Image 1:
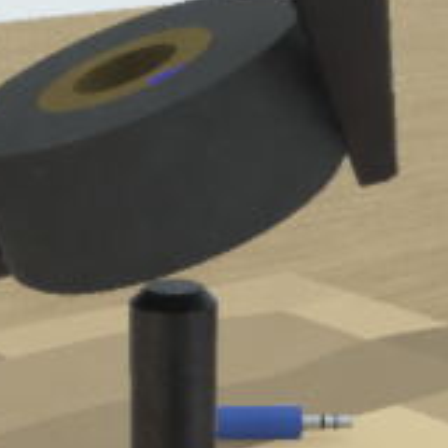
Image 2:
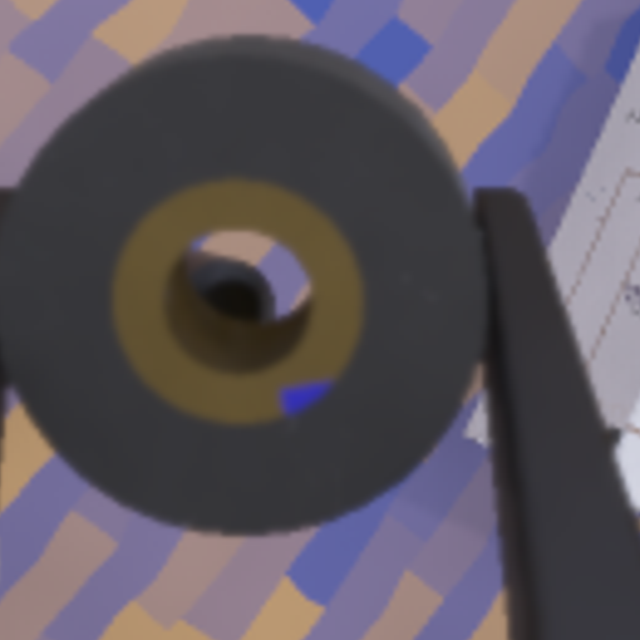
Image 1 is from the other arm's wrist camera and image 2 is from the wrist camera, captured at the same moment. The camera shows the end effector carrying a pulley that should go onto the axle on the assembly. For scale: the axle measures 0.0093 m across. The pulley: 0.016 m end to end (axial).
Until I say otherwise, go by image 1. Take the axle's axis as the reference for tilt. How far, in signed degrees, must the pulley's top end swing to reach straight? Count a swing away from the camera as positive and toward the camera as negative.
+7°
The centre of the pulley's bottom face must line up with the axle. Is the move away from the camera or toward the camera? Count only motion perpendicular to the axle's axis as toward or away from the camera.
Toward
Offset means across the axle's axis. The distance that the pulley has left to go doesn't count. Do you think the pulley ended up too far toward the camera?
No
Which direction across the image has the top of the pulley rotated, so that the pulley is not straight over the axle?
Left
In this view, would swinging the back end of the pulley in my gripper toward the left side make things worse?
Yes
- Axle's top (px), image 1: [173, 285]
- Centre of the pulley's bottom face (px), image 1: [179, 208]
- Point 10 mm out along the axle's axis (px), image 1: [174, 190]
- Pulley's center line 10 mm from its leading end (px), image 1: [145, 121]
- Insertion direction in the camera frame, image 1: [0.00, 0.92, 0.39]
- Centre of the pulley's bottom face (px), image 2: [252, 257]
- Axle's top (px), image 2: [231, 311]
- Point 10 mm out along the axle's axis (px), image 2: [263, 323]
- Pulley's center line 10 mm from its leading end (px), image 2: [243, 285]
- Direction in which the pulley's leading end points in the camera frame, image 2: [0.08, -0.16, 0.98]
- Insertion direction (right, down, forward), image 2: [-0.28, -0.01, 0.96]
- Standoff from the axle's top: 7.0 mm
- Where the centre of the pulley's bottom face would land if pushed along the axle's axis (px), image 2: [230, 252]
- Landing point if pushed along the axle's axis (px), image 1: [178, 272]
